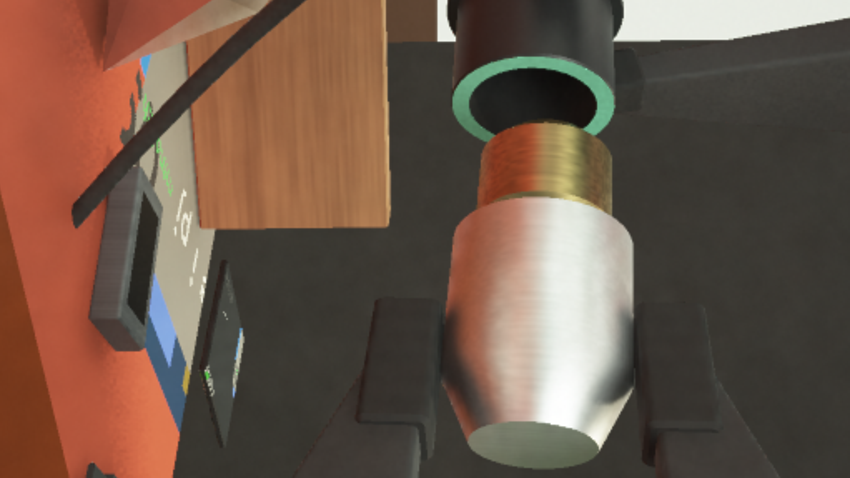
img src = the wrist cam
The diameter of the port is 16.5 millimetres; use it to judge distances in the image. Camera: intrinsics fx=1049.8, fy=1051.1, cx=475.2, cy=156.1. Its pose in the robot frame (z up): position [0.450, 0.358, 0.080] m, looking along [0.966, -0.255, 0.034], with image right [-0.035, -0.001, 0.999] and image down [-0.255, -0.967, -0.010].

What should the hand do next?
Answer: Swing the gripped connector's back end 3 degrees away from the camera, pivoting on its tip. Shift the gripped connector 1.9 mm left and 3.5 mm away from the camera. Then push it straight in.

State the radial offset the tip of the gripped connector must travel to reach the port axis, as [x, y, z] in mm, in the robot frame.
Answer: [2.6, -2.6, -1.6]

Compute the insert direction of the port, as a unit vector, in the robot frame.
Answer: [0.73, 0.67, 0.07]

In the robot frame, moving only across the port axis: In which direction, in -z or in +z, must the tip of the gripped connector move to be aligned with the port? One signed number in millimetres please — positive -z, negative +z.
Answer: 1.6

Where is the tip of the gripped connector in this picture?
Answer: (547, 146)

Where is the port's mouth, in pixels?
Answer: (532, 106)

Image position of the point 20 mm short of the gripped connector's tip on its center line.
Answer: (540, 293)

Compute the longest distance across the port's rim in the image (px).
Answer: 128 px

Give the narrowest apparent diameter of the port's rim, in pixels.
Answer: 74 px

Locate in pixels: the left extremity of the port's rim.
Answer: (469, 105)

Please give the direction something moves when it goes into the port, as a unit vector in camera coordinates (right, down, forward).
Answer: [0.05, -0.84, 0.54]

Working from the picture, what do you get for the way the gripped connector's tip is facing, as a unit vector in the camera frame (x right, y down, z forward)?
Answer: [0.08, -0.81, 0.58]

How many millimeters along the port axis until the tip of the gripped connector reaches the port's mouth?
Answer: 8.5 mm

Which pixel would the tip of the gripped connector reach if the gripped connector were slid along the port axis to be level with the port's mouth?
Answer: (547, 90)

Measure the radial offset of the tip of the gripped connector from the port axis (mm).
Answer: 4.0 mm
